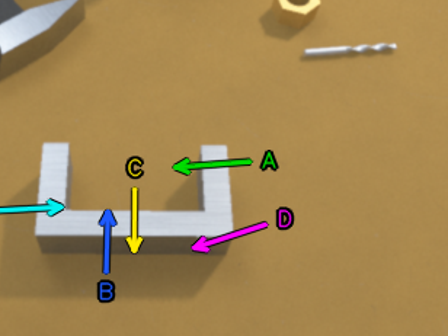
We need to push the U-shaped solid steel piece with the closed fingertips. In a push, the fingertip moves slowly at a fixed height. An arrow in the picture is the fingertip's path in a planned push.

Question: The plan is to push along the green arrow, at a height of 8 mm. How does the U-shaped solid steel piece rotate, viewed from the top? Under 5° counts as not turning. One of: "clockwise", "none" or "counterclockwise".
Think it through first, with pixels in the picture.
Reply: The push goes from (249, 161) to (176, 167).
In the picture, it goes mostly left.
The center of mass is at (134, 212). Projected to the push's height, it's at (134, 217).
The push's line passes above the center of mass.
Pushing left, above the center of mass, turns it counterclockwise.
Answer: counterclockwise
